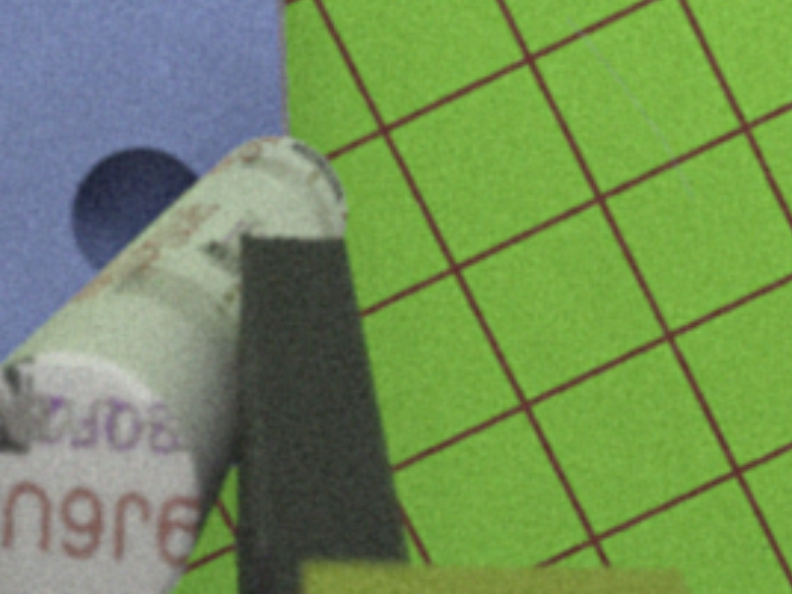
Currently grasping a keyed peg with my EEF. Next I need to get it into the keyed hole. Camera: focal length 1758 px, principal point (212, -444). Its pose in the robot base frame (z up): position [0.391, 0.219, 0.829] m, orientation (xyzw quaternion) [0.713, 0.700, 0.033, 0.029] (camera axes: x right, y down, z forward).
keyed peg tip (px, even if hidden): (276, 209)
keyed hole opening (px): (141, 219)
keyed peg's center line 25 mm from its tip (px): (245, 251)
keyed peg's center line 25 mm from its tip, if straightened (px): (285, 299)
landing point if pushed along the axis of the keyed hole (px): (273, 184)
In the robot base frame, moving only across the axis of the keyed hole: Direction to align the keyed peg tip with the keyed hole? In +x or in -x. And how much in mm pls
4.0 mm +x
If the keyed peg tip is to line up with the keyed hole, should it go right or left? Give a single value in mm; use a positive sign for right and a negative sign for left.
-16.3
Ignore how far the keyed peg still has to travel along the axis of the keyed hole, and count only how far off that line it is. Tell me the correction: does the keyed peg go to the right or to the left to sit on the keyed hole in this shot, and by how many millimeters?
To the left, 16.3 millimeters
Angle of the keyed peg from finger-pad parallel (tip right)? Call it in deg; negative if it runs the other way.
10
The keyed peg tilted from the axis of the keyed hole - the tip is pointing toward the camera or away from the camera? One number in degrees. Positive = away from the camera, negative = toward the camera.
11
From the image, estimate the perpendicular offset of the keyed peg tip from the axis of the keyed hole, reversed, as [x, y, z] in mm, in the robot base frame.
[4.0, -16.3, 0.3]
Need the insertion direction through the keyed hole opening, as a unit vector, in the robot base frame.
[0.09, 0.00, -1.00]
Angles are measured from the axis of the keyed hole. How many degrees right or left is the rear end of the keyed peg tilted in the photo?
10° left.
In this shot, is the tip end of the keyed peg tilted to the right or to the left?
It's tilted to the right.
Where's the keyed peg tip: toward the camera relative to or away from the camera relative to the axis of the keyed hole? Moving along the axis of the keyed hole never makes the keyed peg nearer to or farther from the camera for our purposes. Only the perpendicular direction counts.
toward
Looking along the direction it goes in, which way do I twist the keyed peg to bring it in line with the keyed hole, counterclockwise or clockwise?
Twist it 3° counterclockwise.
